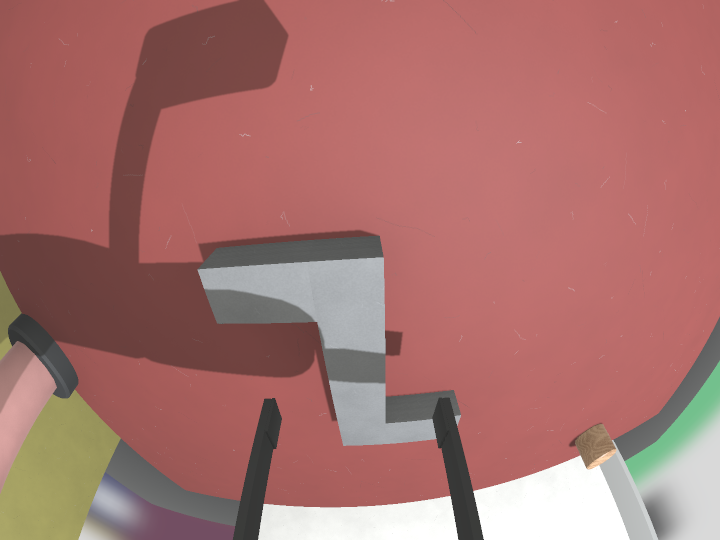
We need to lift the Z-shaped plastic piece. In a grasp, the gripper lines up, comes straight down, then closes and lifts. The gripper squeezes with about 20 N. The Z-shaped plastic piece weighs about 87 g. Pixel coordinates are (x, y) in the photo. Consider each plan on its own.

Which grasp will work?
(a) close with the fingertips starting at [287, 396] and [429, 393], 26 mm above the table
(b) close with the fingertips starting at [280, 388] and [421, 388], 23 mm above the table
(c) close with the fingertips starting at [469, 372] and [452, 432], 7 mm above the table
(c)

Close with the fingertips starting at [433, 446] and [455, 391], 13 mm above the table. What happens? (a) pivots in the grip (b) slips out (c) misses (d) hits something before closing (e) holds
e

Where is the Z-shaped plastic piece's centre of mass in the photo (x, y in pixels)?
[357, 368]
